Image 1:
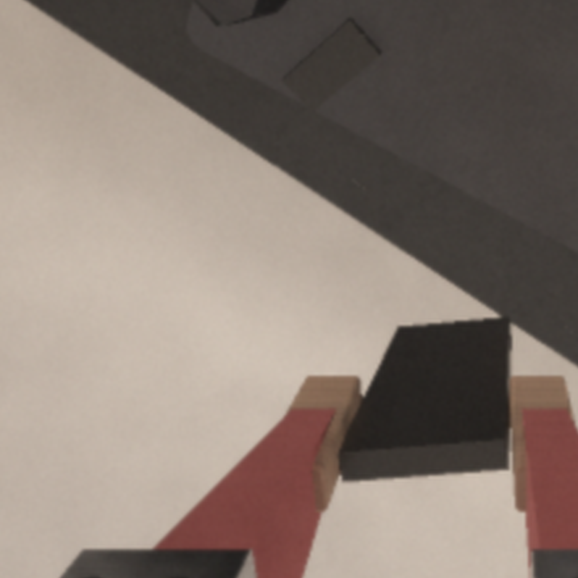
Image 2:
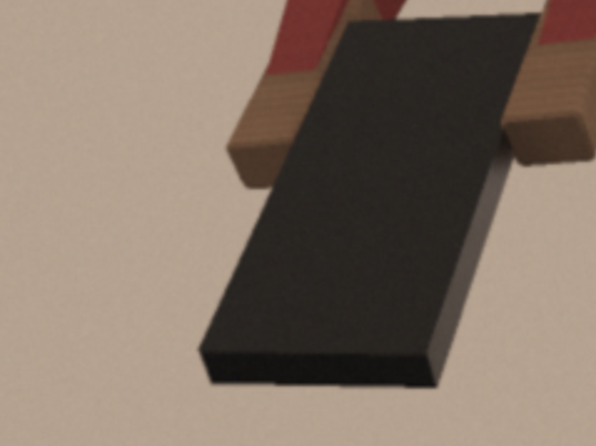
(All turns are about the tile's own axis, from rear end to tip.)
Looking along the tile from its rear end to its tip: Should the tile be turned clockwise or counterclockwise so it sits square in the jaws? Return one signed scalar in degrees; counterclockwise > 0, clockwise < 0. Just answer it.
-6
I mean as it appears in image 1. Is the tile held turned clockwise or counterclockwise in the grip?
Counterclockwise
